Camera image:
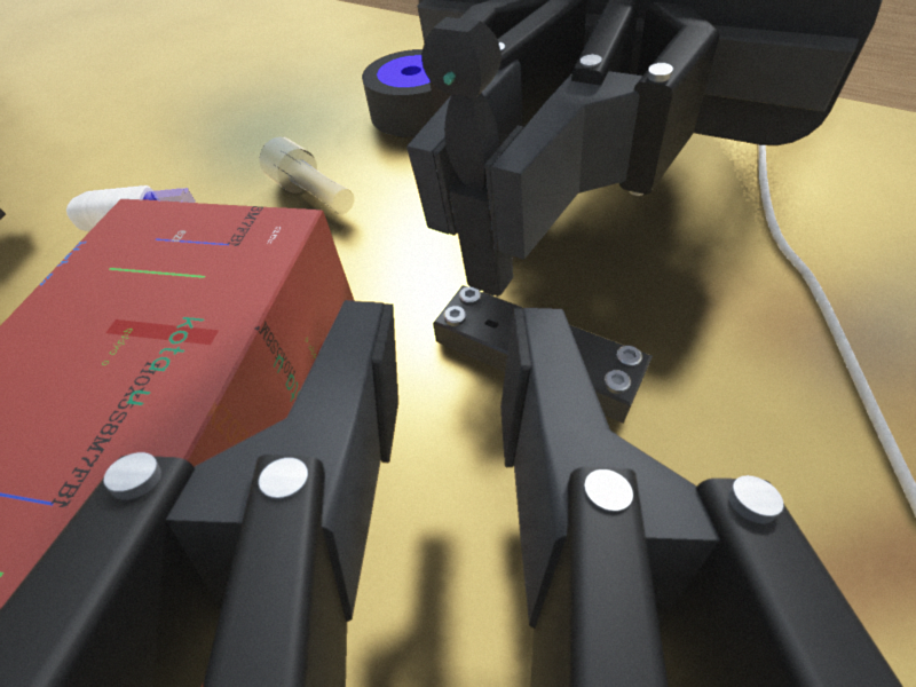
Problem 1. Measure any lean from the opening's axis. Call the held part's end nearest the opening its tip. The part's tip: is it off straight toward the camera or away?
Away, by 2.2°.
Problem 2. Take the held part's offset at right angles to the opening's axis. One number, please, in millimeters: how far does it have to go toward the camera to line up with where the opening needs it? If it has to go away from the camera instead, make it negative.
+2.1 mm
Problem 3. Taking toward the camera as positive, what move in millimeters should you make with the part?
2.1 mm
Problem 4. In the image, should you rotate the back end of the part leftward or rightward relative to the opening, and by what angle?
Rightward, 3.9°
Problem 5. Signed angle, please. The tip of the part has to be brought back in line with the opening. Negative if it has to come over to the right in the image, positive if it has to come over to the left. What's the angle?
3.9°
